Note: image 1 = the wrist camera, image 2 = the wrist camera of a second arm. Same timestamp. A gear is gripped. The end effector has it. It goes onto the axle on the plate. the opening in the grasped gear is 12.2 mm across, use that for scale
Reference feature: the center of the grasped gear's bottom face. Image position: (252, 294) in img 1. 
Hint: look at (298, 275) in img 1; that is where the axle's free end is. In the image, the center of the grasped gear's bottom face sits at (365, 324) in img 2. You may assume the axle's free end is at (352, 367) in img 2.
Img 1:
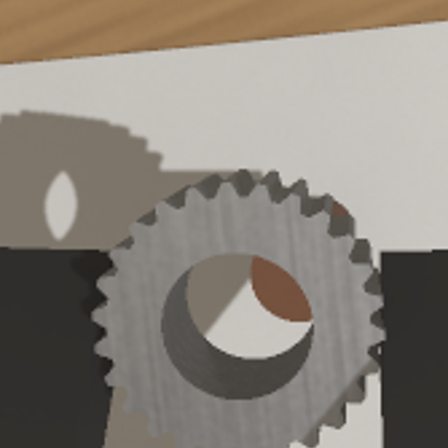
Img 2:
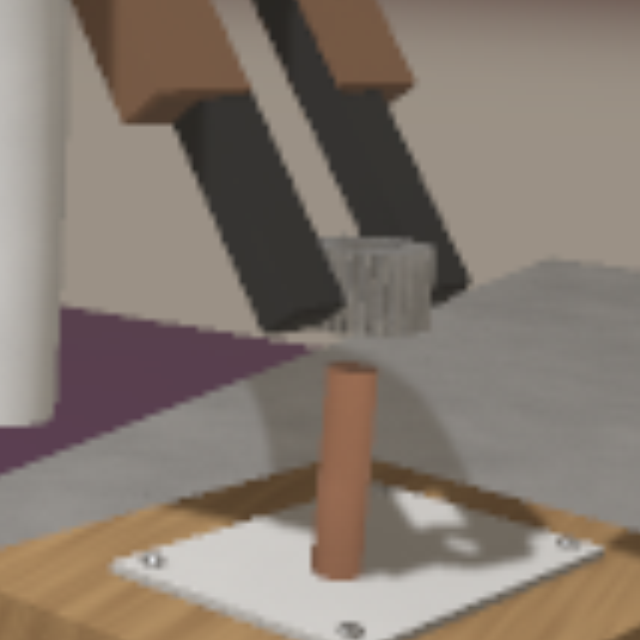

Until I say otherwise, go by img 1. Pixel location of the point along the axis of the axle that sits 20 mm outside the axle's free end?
(282, 308)

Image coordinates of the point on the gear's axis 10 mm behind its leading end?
(242, 315)

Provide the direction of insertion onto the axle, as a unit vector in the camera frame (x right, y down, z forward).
[0.05, 0.14, 0.99]

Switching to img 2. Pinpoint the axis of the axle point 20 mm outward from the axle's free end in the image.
(361, 261)

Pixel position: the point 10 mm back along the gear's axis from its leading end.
(368, 272)

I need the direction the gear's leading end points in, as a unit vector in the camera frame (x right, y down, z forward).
[-0.04, 0.99, 0.13]

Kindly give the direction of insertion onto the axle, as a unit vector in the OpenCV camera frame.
[-0.07, 0.99, 0.13]

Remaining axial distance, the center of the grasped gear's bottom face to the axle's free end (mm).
7.6 mm

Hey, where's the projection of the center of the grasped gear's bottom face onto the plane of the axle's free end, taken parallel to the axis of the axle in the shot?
(362, 364)

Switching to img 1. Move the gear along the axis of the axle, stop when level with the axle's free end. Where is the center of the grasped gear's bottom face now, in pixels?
(260, 282)

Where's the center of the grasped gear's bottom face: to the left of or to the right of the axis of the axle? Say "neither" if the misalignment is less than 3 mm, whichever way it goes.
Left

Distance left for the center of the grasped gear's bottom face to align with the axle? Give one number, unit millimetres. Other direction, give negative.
-3.7

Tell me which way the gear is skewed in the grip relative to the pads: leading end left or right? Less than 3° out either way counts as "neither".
neither

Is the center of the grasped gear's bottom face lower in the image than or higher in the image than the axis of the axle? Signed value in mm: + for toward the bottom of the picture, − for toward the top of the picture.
0.8

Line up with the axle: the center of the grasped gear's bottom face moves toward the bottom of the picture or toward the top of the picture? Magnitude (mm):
0.8 mm up

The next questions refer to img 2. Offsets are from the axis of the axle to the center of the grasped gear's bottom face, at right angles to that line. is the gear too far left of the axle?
no

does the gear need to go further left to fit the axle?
yes
